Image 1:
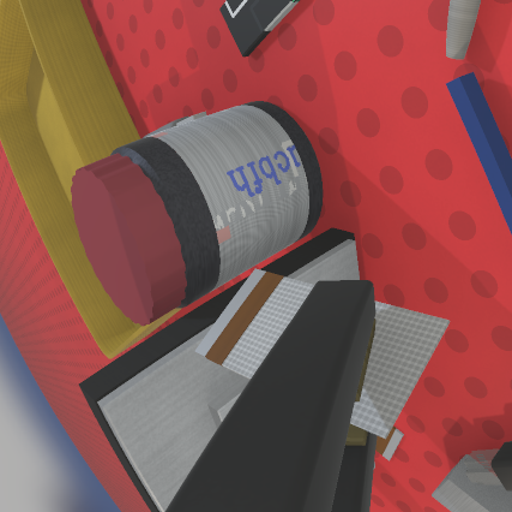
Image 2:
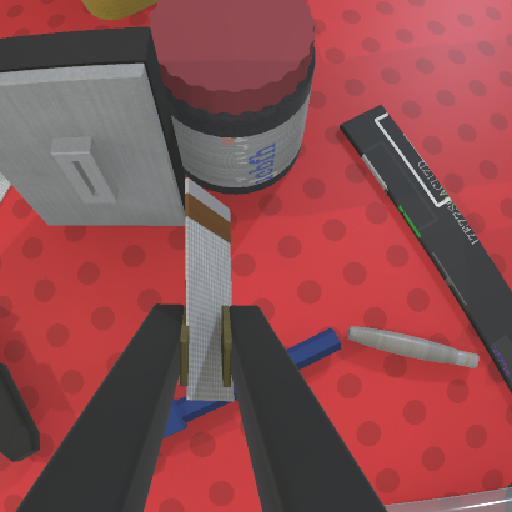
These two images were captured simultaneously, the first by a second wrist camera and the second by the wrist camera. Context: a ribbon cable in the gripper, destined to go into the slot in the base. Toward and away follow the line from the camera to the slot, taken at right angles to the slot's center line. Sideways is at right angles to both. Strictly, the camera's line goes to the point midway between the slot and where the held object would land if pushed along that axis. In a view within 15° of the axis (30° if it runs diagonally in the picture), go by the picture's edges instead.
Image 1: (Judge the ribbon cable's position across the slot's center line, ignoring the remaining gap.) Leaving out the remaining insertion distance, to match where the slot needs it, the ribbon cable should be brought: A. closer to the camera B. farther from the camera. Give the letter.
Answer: B
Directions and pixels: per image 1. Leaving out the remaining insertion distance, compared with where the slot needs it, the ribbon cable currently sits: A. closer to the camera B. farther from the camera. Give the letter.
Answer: A
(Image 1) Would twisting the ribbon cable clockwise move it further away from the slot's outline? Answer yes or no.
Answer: No
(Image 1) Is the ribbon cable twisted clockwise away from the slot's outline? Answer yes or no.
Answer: No
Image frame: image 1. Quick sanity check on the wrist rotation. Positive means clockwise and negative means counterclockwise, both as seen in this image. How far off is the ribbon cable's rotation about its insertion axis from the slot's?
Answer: -22.8°
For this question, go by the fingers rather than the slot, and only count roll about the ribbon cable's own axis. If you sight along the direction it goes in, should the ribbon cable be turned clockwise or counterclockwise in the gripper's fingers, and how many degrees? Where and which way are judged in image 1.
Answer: Clockwise, 26.9 degrees
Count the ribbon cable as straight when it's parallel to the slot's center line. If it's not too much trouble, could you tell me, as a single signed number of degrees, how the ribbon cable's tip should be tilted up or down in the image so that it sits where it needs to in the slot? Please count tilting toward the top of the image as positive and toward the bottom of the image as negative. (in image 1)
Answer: +3.0°
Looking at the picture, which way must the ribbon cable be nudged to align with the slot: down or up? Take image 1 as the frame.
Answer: Down
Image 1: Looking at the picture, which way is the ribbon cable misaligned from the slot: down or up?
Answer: Up
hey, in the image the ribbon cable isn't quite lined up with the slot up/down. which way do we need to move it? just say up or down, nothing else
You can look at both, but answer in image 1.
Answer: down
